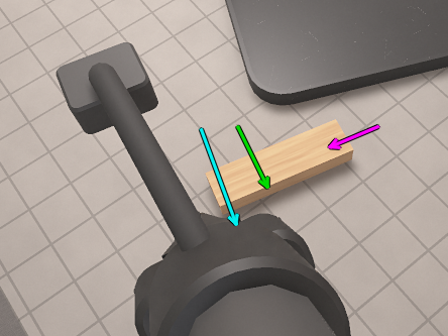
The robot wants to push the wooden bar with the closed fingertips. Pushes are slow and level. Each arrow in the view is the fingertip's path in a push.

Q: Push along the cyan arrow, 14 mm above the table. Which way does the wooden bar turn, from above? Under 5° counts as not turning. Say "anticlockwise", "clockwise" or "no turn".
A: anticlockwise
